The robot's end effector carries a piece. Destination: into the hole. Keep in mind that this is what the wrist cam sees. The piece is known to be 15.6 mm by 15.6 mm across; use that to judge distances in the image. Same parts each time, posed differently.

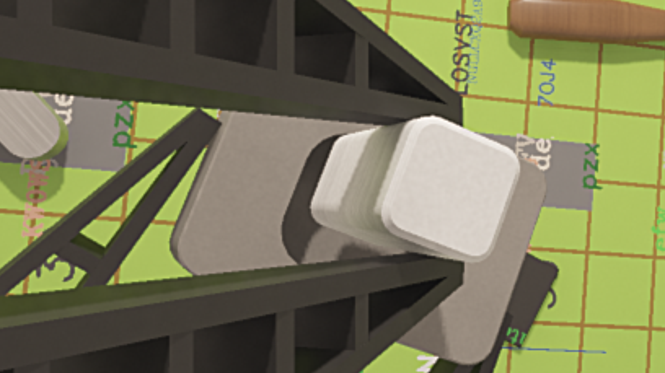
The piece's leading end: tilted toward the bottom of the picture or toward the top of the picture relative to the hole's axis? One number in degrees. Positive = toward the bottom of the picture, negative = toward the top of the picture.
0

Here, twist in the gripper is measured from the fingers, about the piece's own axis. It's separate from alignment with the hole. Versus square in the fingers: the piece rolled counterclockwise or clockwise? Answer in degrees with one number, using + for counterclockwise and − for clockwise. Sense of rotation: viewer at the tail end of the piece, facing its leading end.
-21

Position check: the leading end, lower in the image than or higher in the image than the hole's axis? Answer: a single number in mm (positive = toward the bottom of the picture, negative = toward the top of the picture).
-3.7
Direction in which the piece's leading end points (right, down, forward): [-0.42, 0.02, 0.91]

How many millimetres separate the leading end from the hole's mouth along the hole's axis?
Hard to tell from nearly end-on: roughly 0 to 9 mm. A side view would settle it.

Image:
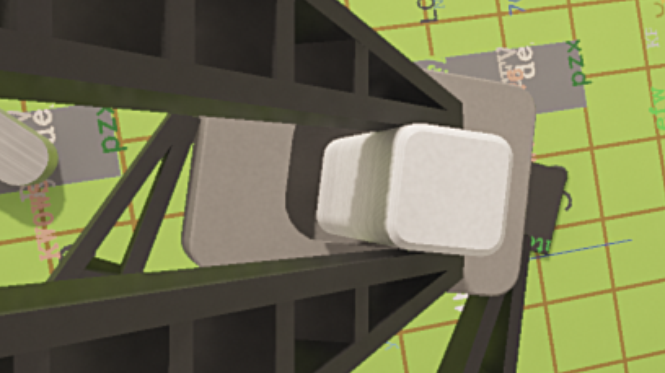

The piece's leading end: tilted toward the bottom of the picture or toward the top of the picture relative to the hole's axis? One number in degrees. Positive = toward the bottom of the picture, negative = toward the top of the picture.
0

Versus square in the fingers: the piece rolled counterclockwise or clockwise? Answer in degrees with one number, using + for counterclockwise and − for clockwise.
-7

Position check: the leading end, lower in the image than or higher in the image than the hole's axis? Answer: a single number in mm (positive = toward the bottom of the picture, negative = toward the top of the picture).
2.5
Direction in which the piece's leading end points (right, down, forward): [-0.42, 0.02, 0.91]

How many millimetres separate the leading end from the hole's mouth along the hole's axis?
Hard to tell from nearly end-on: roughly 0 to 9 mm. A side view would settle it.
